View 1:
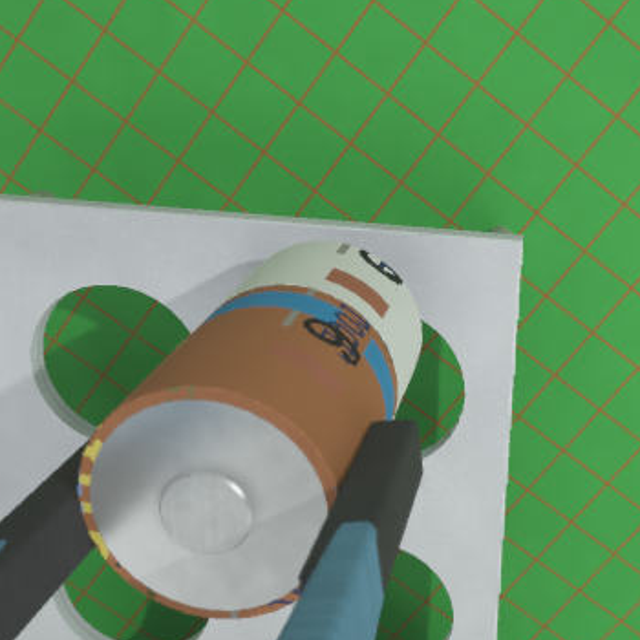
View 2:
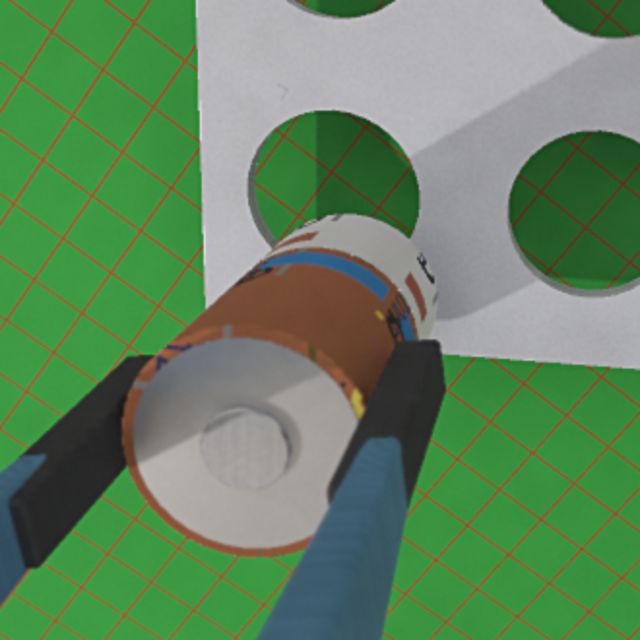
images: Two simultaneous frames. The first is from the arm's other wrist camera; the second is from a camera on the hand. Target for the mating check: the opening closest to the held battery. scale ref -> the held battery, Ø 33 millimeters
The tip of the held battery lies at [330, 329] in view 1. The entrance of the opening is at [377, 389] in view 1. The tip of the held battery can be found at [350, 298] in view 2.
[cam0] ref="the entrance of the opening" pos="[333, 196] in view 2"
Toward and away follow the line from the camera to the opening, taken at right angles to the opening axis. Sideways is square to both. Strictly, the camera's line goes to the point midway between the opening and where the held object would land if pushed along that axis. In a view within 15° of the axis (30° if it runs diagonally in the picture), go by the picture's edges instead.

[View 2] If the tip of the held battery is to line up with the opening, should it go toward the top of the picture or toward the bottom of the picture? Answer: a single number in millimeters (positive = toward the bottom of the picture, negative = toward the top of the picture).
-16.7
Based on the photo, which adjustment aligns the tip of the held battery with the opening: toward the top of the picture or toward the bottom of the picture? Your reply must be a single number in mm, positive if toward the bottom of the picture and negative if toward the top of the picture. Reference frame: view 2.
-16.7
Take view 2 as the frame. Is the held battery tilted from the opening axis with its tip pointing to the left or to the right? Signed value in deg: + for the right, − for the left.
-0.8
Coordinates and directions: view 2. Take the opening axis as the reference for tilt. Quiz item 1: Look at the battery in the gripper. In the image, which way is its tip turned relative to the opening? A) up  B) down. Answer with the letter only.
B
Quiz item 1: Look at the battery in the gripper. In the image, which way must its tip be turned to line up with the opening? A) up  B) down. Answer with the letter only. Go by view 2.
A
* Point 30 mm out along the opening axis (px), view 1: [343, 458]
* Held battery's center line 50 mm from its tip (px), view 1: [238, 465]
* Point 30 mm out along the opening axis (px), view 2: [289, 240]
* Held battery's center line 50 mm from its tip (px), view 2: [272, 410]
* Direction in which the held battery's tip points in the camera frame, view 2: [0.01, -0.25, 0.97]
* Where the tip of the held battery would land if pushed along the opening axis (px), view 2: [364, 277]
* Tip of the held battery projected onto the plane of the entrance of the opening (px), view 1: [345, 307]
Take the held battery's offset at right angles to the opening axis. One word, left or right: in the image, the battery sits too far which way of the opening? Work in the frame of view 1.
left
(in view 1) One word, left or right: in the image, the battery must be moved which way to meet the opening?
right
